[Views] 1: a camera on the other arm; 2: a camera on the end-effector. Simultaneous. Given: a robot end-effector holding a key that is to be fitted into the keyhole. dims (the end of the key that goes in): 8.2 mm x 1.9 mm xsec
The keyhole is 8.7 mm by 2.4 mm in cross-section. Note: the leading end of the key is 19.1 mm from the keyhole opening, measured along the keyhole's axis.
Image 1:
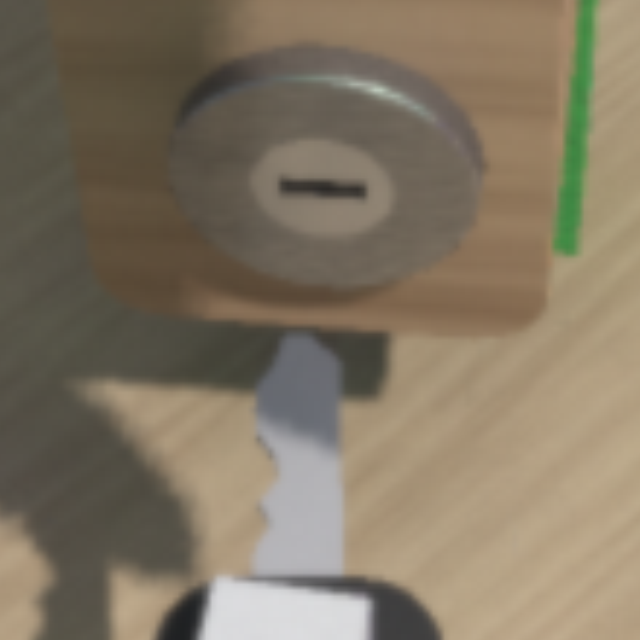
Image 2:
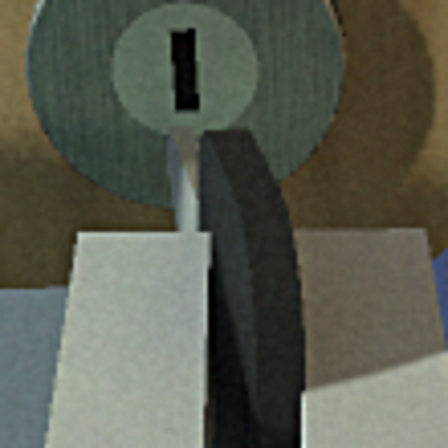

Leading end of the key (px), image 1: (297, 339)
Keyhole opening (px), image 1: (322, 188)
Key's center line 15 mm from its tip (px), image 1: (297, 482)
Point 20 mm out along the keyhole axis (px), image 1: (294, 346)
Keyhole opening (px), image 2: (184, 71)
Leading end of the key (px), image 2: (177, 160)
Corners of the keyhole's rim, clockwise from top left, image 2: (169, 30), (194, 29), (199, 111), (175, 112)
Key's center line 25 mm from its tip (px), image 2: (219, 271)
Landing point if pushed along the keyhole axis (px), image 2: (184, 69)
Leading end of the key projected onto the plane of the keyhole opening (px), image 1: (323, 188)

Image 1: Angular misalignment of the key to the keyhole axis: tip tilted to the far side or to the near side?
Near side

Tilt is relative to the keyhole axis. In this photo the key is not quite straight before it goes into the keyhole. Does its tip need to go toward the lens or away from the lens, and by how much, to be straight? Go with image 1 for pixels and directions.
Away from the lens, 8°

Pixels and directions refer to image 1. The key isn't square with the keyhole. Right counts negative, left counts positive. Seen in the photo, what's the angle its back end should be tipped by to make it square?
9°

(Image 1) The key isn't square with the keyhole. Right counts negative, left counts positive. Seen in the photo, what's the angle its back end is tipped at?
-9°

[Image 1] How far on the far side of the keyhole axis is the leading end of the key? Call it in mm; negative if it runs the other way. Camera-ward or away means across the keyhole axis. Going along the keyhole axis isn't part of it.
0
